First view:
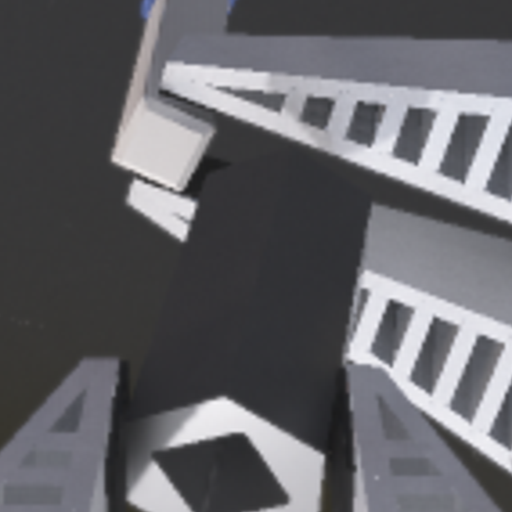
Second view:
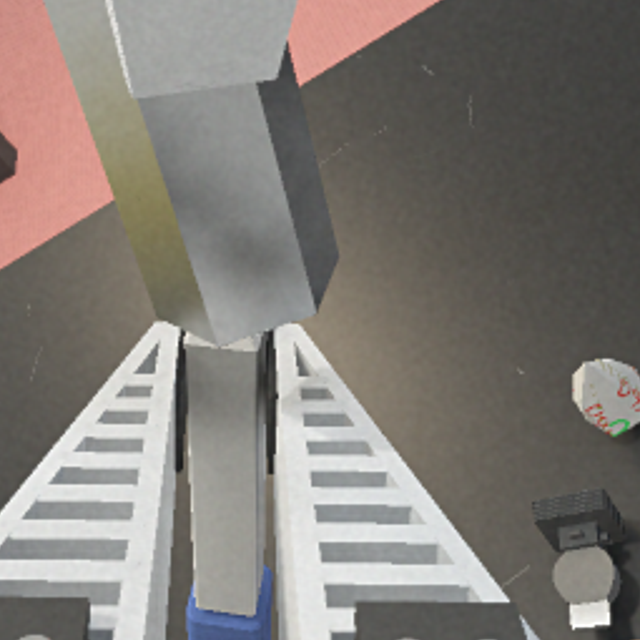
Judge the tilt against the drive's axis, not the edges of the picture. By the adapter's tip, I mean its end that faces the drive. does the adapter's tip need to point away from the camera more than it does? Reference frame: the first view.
yes
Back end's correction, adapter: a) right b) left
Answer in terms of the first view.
a
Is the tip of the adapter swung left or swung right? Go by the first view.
It's swung right.
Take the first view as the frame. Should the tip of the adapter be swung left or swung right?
It should be swung left.
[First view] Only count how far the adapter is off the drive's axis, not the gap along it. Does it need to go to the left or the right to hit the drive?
left
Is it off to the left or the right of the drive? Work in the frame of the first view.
right
